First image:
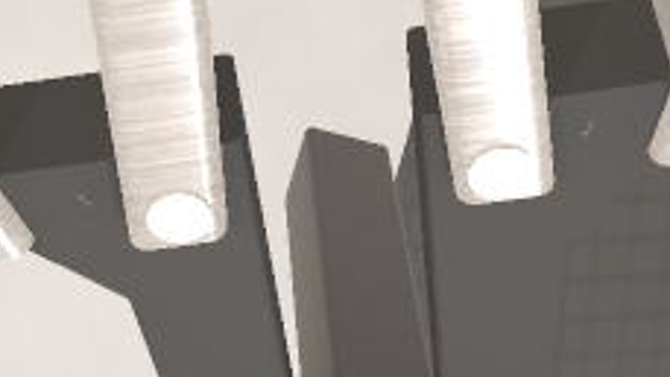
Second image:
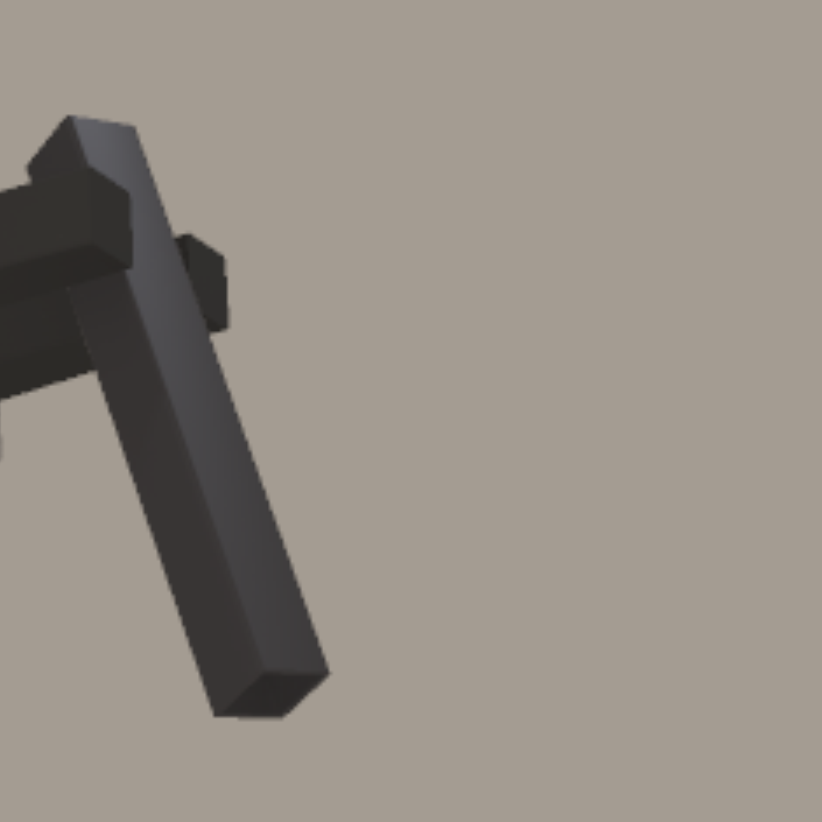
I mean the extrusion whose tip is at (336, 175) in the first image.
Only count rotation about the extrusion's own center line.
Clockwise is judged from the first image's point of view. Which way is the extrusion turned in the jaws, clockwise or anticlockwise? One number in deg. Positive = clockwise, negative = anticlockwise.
+24
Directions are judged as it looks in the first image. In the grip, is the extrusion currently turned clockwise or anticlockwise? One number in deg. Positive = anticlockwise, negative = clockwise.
-24
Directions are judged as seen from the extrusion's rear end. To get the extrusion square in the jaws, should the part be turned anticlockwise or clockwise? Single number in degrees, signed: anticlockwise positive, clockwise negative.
+24
